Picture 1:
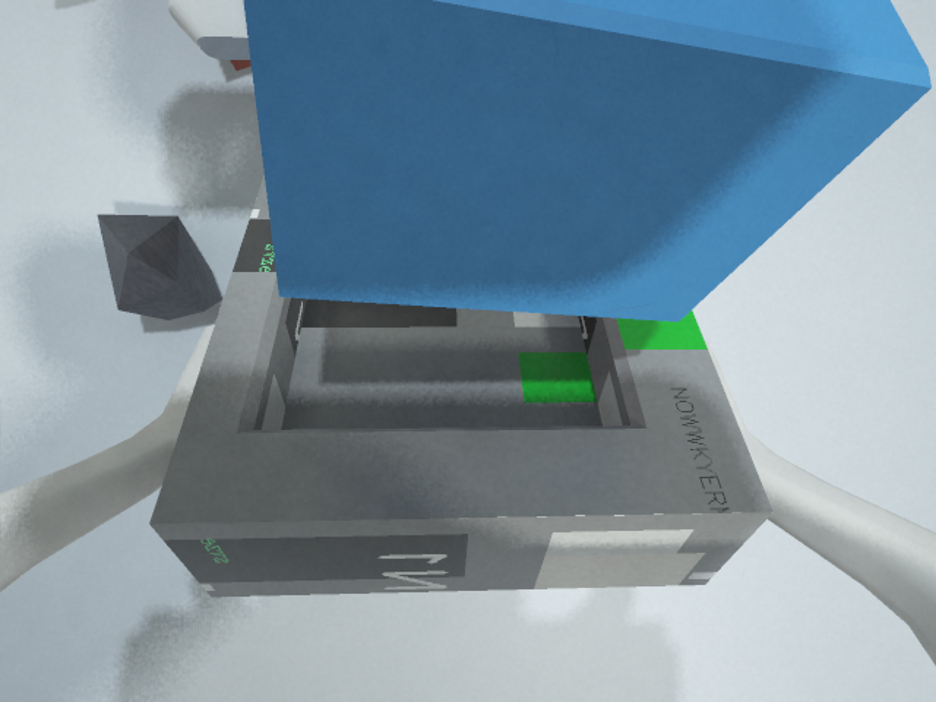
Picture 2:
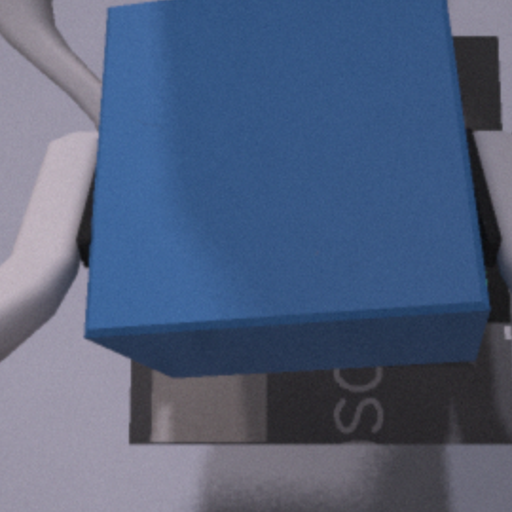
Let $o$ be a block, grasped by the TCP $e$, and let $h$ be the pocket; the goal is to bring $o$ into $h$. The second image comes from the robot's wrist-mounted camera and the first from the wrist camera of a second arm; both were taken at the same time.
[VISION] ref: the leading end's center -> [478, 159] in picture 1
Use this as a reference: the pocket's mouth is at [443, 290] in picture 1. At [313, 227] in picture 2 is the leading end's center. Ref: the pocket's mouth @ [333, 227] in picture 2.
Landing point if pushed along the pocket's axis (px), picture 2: [309, 235]

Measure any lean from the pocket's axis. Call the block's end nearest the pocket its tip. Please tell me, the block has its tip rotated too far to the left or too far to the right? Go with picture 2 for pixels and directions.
Too far to the right.

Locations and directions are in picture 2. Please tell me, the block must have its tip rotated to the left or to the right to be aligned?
To the left.
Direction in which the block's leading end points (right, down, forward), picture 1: [-0.21, 0.43, 0.88]
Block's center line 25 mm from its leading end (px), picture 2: [276, 146]

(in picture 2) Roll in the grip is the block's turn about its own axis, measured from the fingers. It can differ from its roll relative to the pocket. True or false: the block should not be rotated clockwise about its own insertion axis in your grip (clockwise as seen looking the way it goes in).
False

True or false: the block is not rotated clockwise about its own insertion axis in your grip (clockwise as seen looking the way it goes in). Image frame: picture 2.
True

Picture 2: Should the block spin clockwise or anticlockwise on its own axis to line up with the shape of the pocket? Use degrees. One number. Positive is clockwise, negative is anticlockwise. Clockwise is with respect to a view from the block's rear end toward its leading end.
3

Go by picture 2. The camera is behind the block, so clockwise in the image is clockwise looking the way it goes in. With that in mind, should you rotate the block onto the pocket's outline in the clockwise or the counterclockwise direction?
Rotate it in the clockwise direction.
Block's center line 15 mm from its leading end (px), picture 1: [522, 20]
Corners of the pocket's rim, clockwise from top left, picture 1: [304, 197], [575, 199], [633, 419], [250, 423]

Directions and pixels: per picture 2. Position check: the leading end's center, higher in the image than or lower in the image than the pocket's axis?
Lower

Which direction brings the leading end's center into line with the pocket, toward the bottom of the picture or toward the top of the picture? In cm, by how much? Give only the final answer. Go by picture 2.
Up, 0.11 cm
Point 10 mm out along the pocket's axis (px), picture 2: [337, 222]

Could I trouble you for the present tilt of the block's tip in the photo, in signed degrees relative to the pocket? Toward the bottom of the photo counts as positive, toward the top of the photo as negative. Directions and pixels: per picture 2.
+14°
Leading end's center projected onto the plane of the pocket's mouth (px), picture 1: [471, 284]

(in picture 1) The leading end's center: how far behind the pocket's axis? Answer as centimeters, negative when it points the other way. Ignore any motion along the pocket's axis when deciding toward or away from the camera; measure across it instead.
0.13

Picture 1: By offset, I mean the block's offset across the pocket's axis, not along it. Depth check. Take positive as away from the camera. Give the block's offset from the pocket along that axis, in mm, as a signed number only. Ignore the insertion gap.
+1.3

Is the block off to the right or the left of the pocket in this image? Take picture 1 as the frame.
The right

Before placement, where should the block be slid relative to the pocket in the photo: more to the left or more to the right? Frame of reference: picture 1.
It should be slid more to the left.
